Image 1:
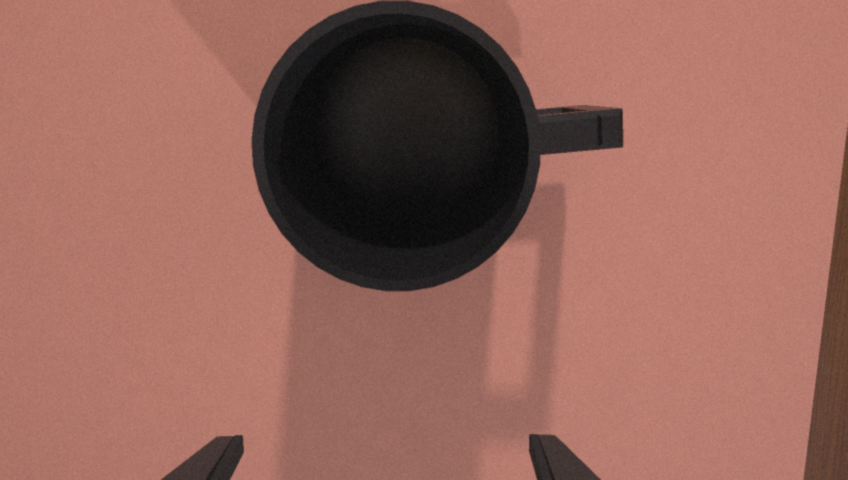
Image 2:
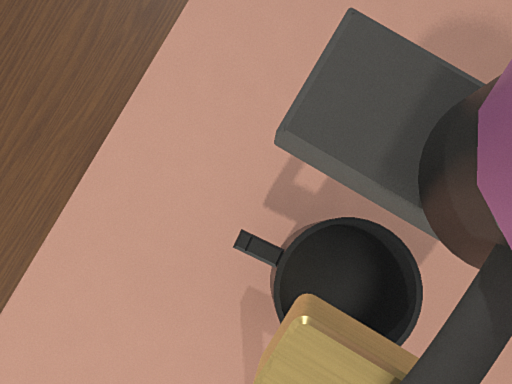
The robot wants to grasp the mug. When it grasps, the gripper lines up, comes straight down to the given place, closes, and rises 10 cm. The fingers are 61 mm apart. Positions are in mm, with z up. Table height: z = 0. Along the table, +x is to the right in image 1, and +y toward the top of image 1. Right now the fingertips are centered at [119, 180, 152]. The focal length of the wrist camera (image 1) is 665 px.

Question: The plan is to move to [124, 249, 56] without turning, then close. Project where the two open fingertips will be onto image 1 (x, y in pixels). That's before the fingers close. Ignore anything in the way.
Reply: [324, 107] and [507, 106]

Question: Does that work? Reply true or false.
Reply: false

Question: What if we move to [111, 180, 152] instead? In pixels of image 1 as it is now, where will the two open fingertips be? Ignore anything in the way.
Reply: [206, 443] and [491, 441]

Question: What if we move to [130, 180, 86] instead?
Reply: [335, 334] and [532, 333]

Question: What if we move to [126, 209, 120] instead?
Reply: [298, 275] and [541, 274]
